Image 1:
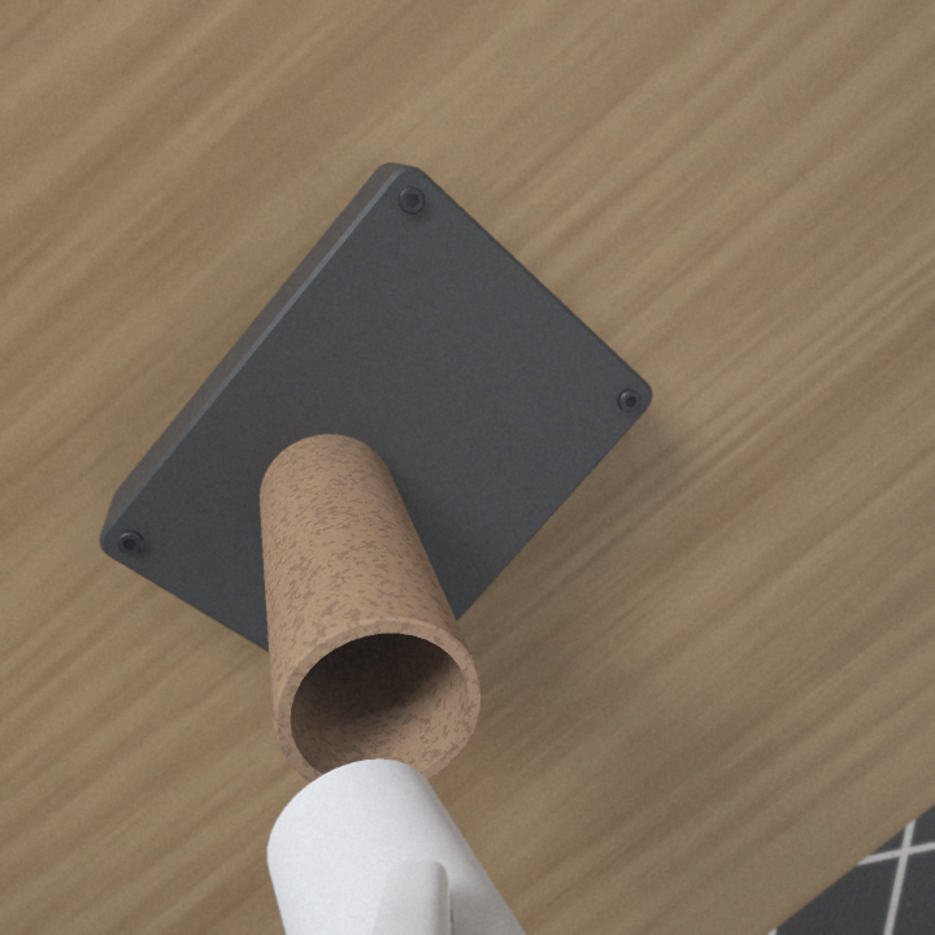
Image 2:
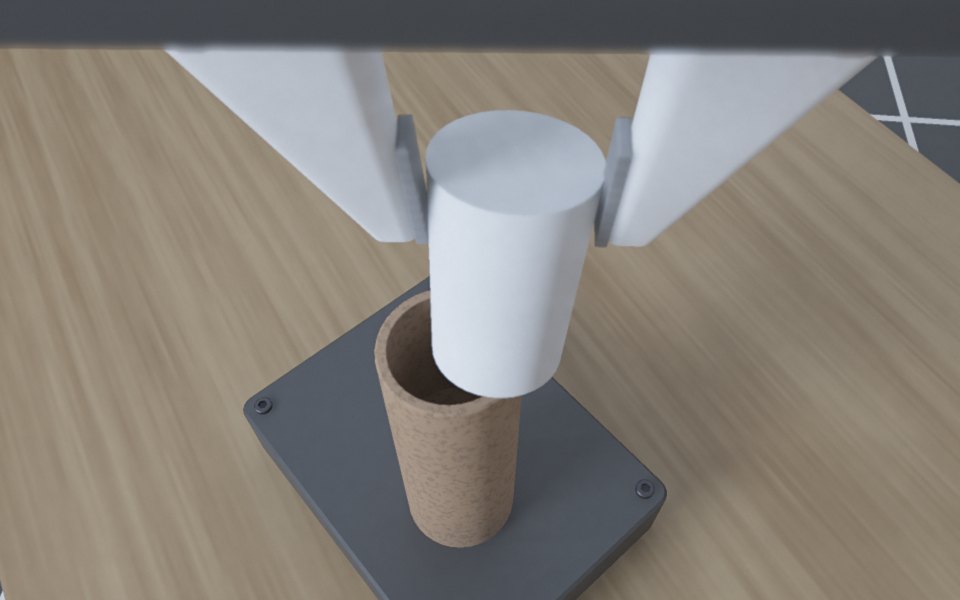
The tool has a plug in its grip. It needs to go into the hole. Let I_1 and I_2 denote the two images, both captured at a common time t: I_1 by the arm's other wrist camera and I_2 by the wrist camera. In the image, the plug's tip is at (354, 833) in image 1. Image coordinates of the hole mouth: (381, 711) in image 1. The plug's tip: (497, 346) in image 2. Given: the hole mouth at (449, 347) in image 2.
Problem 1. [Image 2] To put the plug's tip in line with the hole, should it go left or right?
left

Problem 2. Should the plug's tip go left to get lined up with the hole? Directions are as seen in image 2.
yes

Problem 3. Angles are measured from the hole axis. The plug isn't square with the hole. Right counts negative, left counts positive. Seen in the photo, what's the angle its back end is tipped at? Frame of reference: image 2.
-4°

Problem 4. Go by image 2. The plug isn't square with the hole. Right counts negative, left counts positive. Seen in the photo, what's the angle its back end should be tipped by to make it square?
4°

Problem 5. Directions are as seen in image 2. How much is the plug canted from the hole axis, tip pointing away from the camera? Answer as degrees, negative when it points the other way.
-10

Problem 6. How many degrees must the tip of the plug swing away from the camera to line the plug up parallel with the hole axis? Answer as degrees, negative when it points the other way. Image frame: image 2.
10

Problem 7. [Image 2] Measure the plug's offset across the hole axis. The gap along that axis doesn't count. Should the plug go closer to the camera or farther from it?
Farther

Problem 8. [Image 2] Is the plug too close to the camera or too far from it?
Too close
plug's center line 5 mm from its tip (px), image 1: (368, 863)
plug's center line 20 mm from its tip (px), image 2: (506, 256)
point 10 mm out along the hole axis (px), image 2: (447, 317)
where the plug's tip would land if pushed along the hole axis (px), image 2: (496, 377)
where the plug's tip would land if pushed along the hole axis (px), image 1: (345, 775)
